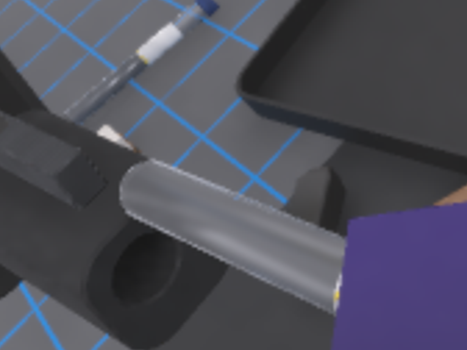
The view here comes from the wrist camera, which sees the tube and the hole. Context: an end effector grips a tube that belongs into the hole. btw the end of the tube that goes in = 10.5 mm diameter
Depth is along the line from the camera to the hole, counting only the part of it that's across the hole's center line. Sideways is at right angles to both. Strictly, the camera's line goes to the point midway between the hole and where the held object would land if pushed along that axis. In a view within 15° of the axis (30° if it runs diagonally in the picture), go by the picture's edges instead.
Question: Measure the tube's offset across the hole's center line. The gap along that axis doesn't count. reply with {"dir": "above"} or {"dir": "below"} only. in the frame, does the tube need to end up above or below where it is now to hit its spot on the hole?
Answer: {"dir": "below"}
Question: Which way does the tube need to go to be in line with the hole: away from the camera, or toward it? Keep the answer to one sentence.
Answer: It needs to go away from the camera.
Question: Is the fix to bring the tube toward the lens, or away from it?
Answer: Away from the lens, 14.4 mm.
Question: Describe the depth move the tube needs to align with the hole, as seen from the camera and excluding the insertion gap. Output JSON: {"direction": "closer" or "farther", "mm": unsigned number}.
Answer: {"direction": "farther", "mm": 14.4}
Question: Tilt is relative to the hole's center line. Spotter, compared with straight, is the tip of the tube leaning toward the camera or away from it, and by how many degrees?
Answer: Away from the camera, 4°
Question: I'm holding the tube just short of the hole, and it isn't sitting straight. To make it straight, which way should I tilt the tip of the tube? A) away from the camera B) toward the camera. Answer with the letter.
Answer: B
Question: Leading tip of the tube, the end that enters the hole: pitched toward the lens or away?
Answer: Away
